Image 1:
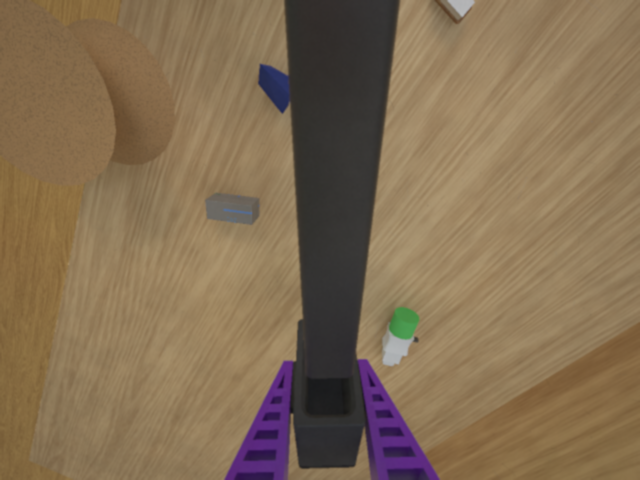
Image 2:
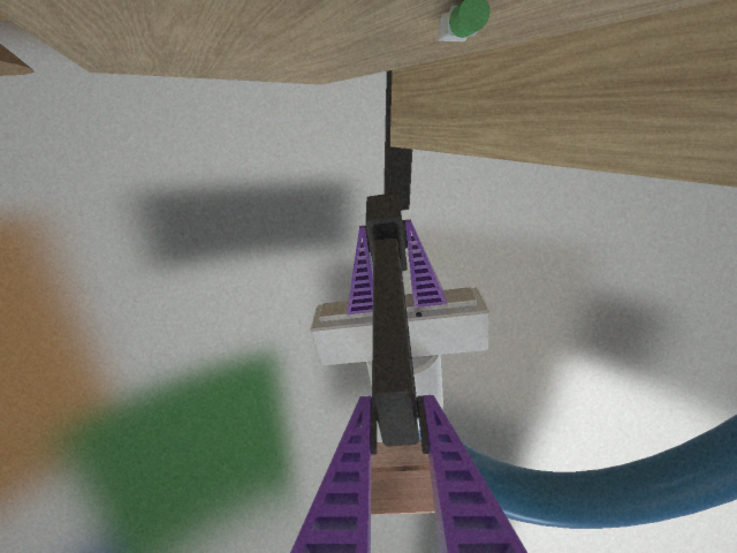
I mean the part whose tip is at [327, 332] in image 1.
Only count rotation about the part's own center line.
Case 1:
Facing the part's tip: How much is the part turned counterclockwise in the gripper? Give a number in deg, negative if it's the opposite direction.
-6
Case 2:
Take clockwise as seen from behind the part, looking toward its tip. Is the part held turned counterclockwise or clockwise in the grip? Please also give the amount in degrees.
6 deg counterclockwise
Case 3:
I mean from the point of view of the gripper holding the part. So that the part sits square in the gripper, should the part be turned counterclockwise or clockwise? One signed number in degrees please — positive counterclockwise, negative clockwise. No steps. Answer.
-6
